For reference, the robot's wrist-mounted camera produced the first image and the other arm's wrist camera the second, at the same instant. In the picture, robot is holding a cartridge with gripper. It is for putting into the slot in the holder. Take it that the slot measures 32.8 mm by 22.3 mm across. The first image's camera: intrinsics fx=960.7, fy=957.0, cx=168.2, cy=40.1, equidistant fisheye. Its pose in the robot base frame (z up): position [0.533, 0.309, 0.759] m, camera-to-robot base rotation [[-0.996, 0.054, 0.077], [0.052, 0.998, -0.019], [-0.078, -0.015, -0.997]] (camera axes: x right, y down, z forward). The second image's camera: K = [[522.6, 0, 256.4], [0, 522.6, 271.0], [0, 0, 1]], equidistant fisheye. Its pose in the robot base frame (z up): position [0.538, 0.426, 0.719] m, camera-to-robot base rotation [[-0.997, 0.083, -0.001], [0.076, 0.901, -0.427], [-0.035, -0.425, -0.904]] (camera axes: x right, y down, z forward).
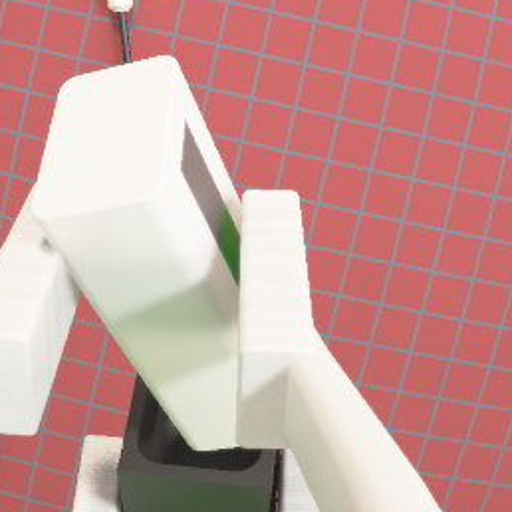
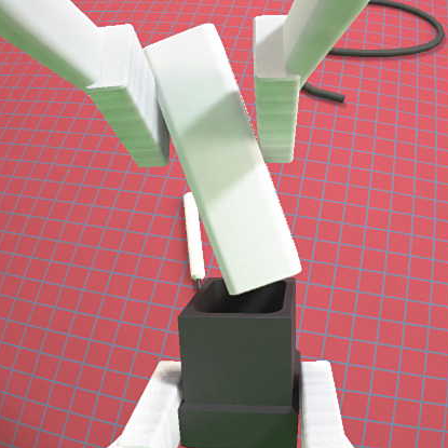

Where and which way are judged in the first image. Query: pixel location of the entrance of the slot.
(207, 390)
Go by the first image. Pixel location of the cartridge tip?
(241, 377)
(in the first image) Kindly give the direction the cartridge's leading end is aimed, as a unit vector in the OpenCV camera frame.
[0.34, 0.76, 0.55]
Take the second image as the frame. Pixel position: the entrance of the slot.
(243, 294)
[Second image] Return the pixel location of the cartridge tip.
(266, 271)
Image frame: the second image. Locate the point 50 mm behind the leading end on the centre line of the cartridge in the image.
(200, 92)
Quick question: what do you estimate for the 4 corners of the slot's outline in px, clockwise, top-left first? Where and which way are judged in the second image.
(213, 279), (287, 279), (281, 313), (189, 312)
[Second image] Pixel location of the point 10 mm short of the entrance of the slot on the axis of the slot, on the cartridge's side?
(242, 257)
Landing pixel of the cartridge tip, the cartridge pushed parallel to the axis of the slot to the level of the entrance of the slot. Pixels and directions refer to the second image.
(266, 294)
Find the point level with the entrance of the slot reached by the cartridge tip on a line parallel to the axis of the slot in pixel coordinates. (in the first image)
(240, 395)
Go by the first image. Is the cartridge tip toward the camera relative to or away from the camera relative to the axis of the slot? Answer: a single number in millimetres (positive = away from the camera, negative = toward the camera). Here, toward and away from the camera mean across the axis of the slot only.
-1
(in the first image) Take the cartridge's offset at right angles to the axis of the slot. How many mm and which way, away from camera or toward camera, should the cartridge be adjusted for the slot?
1 mm away from the camera.
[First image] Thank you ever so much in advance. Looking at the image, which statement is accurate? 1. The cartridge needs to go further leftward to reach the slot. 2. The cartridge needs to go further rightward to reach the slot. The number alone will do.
1
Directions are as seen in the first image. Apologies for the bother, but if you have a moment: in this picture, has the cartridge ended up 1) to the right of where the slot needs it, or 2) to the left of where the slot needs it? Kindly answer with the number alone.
1
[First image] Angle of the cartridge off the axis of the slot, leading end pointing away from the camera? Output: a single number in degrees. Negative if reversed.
-1
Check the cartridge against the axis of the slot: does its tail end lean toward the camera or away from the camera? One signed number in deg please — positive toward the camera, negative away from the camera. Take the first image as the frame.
-1
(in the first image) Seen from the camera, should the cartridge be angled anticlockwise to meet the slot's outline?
No
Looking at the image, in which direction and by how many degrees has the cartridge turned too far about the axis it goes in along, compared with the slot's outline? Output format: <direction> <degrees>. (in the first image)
counterclockwise 4
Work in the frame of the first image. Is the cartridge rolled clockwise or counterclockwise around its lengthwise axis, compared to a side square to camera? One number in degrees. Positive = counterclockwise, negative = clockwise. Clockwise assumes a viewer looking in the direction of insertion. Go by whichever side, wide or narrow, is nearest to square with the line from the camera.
-25
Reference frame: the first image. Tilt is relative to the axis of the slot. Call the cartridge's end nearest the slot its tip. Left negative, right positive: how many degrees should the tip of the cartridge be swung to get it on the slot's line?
-18°
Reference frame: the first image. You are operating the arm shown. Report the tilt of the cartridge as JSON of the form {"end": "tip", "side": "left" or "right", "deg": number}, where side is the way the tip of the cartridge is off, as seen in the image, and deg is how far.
{"end": "tip", "side": "right", "deg": 18}
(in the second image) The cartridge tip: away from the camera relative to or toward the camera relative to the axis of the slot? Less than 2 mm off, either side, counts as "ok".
ok
